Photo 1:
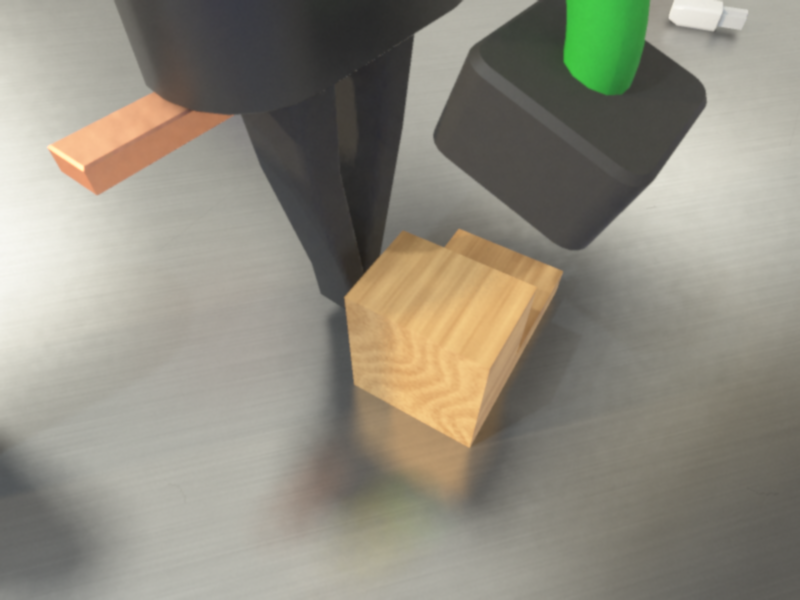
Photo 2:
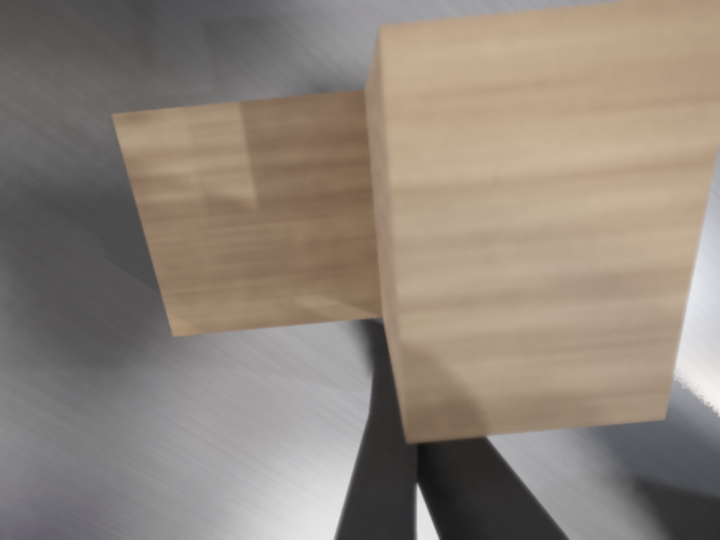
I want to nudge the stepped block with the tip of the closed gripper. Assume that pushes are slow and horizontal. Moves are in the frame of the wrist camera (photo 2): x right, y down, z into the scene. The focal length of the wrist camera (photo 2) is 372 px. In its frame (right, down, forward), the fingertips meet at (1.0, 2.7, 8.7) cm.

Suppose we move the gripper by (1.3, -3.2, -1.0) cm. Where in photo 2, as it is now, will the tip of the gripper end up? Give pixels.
(472, 248)

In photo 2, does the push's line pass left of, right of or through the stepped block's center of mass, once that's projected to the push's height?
Right of it

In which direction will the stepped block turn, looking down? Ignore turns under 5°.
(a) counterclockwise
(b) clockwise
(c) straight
a
